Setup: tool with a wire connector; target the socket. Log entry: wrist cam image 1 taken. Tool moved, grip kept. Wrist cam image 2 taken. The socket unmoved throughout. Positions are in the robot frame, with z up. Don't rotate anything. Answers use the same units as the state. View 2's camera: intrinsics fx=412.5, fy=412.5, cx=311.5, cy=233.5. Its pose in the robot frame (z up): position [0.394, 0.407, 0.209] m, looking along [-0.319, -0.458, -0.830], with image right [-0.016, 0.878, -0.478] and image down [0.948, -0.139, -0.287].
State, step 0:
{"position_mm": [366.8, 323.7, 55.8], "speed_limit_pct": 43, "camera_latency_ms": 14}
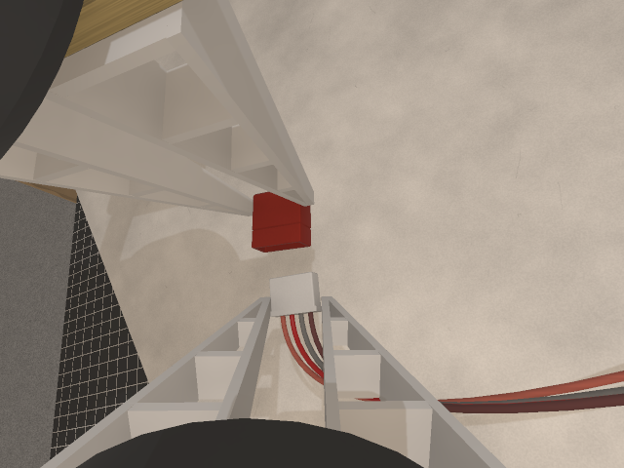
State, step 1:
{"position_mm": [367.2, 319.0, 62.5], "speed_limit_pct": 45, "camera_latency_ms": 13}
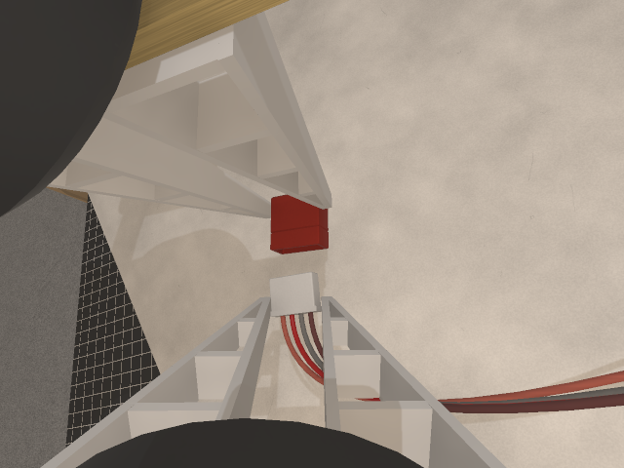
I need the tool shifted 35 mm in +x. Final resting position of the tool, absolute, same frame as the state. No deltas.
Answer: [402.2, 319.0, 62.5]
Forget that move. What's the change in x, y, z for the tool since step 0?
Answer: [0.4, -4.7, 6.7]
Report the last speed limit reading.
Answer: 45%
